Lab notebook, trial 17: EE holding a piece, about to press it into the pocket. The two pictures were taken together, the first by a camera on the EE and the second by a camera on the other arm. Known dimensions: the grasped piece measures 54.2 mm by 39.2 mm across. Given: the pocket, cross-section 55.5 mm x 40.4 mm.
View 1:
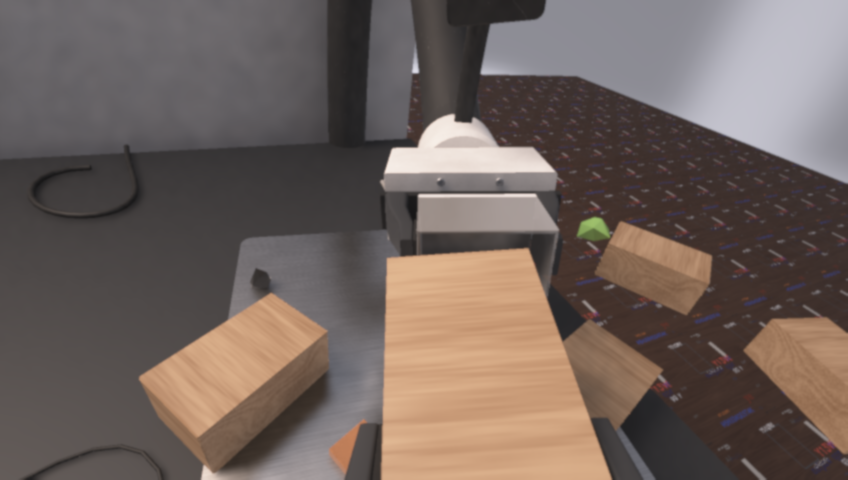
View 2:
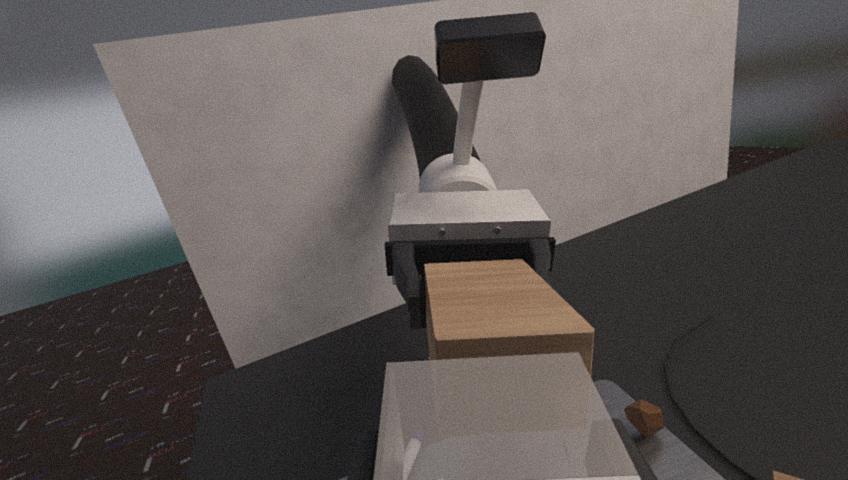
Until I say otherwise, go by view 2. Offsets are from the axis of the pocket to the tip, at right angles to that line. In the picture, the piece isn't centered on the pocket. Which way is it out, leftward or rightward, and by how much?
Rightward, 12.2 mm

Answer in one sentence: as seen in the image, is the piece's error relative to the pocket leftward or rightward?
Its error is rightward.

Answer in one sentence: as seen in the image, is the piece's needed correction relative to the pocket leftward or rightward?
Its needed correction is leftward.

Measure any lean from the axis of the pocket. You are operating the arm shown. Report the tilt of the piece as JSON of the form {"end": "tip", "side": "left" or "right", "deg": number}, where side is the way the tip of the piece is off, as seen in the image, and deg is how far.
{"end": "tip", "side": "right", "deg": 6}

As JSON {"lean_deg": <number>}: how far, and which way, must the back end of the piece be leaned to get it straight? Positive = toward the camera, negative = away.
{"lean_deg": 14}
